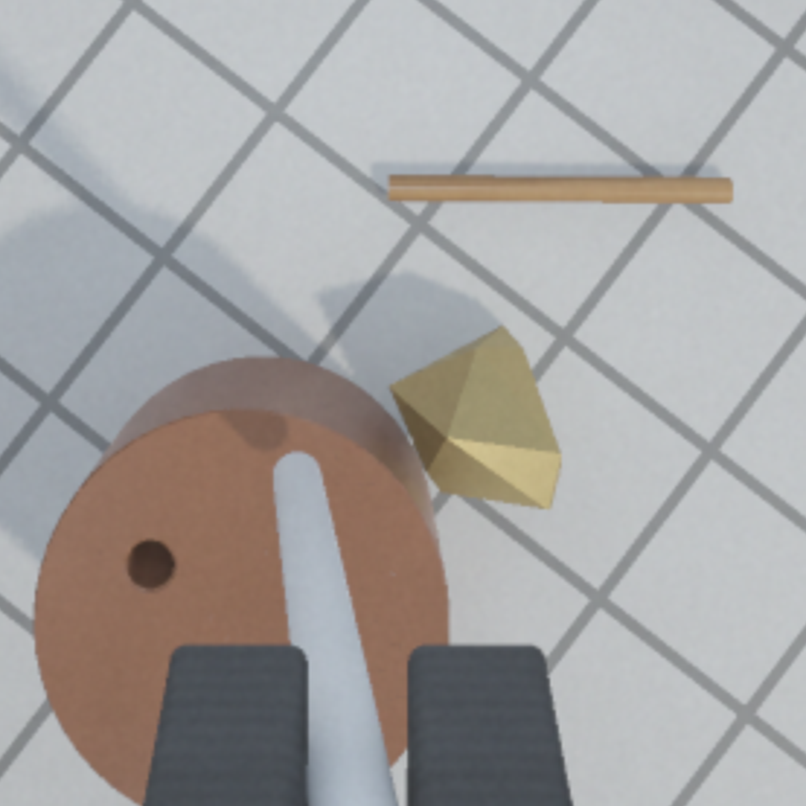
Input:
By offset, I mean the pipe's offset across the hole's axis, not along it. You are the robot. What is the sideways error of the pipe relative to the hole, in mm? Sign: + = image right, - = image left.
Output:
+14.9 mm
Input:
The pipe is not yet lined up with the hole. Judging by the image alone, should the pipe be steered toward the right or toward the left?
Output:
Toward the left
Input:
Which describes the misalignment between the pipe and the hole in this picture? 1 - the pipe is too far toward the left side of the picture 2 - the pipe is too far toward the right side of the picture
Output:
2
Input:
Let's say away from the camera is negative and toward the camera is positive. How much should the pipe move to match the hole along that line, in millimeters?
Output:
-19.3 mm
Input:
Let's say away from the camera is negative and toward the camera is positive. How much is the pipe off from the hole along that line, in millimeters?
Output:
+19.3 mm
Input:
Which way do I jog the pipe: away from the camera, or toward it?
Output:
away
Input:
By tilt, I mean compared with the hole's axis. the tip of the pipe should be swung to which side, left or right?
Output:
right
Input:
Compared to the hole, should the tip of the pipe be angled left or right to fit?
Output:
Right.
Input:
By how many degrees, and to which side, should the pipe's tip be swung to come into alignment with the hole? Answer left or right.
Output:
5 degrees, right
